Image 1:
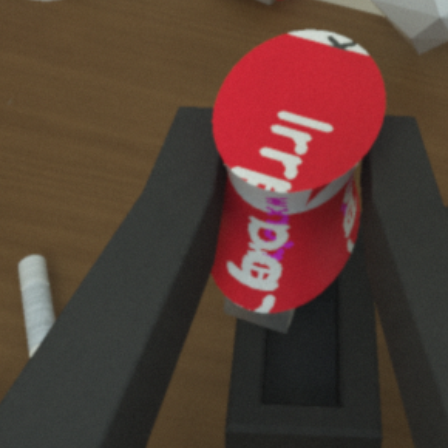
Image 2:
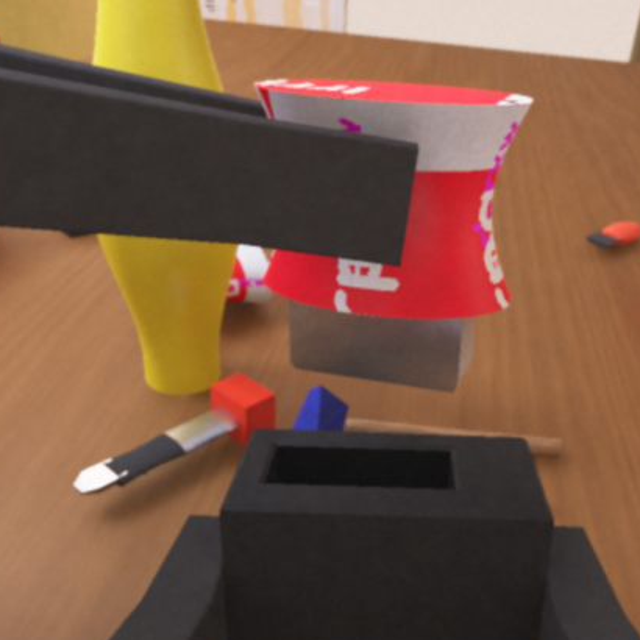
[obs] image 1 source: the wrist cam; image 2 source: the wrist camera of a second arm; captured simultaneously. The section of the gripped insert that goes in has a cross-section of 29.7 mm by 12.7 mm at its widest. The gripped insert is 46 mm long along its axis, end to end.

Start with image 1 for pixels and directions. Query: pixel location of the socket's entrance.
(303, 326)

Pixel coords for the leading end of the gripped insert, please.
(278, 265)

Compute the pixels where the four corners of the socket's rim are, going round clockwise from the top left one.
(271, 260), (338, 262), (340, 403), (261, 400)

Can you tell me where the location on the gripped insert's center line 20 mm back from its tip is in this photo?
(287, 199)

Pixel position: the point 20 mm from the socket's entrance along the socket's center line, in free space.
(307, 267)

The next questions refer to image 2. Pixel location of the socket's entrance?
(362, 463)

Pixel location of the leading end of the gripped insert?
(382, 367)

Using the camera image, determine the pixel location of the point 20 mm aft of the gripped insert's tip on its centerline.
(385, 256)

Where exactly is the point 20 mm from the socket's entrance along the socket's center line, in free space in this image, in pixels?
(364, 357)

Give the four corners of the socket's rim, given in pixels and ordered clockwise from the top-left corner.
(277, 441), (450, 447), (456, 487), (263, 481)

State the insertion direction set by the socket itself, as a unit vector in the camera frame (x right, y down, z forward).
[-0.04, 0.92, 0.39]

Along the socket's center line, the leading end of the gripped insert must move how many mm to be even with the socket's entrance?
16 mm

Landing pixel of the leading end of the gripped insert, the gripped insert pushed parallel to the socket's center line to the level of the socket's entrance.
(379, 449)

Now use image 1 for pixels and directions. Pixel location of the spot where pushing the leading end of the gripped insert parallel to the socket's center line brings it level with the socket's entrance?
(276, 312)

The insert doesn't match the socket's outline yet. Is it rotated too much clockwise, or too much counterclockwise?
It's rotated too much clockwise.

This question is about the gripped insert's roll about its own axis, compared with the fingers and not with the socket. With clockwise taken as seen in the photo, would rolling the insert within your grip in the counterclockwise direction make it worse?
No

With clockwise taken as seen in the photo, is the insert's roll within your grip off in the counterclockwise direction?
No

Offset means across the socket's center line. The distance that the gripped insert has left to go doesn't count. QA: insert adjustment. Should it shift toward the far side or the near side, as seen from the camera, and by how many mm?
Near side, 3 mm

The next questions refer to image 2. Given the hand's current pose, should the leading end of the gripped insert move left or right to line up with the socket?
left

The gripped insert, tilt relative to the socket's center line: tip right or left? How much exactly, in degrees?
0°
